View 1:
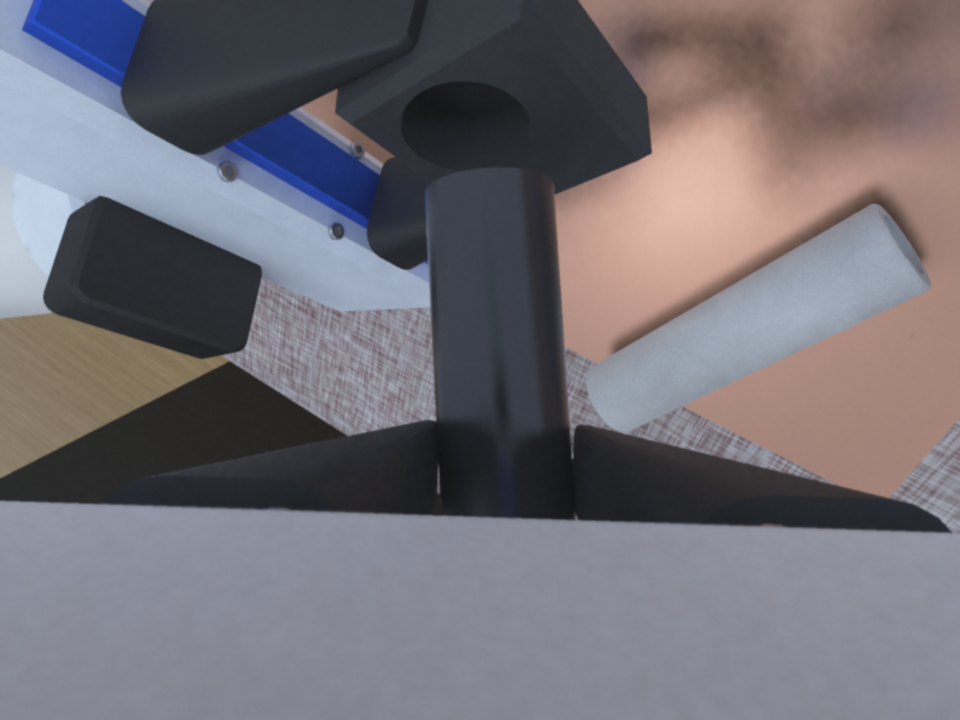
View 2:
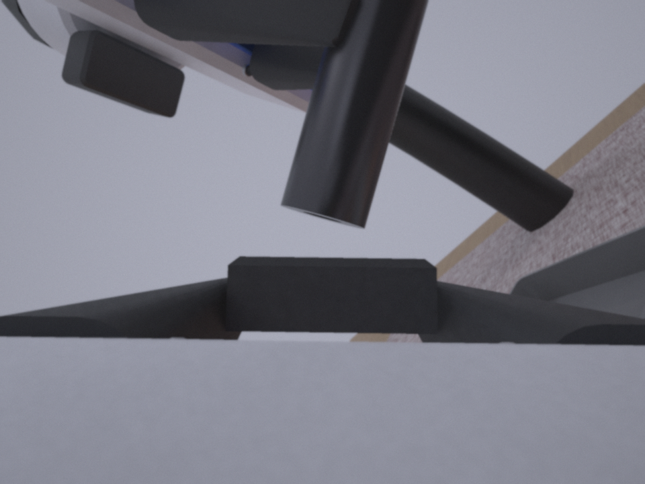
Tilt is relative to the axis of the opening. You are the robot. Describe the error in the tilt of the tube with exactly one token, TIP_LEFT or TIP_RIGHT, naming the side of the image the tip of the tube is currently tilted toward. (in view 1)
TIP_LEFT

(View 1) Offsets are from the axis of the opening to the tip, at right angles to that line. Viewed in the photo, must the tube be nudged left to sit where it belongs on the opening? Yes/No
Yes

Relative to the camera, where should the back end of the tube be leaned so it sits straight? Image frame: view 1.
Toward the camera

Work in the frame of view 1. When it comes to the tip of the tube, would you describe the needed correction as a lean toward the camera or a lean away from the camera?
Away

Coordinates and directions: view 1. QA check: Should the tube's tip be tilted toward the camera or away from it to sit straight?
The tip should be tilted 16° away from the camera.

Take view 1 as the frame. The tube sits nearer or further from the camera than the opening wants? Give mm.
Further, 1.9 mm.

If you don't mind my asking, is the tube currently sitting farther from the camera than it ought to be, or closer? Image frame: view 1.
farther

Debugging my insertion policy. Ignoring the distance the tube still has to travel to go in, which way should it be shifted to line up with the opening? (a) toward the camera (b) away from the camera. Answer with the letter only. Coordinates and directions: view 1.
a
